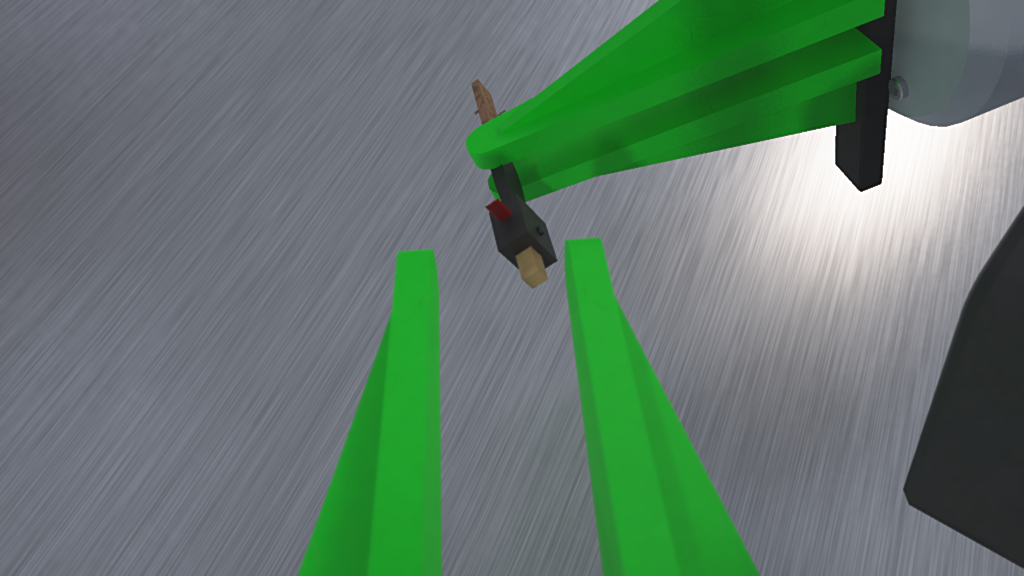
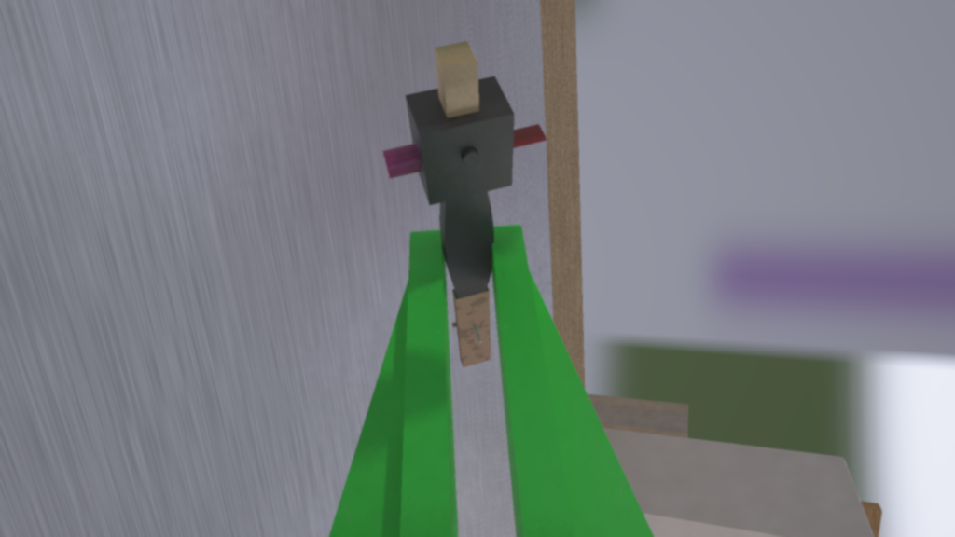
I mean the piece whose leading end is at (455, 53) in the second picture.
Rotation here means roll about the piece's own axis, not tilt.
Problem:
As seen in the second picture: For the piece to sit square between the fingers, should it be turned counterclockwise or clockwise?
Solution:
Clockwise
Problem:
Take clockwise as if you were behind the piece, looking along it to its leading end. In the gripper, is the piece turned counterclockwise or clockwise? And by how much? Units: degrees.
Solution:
Clockwise, 13°
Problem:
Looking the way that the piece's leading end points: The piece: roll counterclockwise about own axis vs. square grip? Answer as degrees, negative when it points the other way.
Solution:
-13
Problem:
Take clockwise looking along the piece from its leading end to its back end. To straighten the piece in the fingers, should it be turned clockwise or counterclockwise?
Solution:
Clockwise
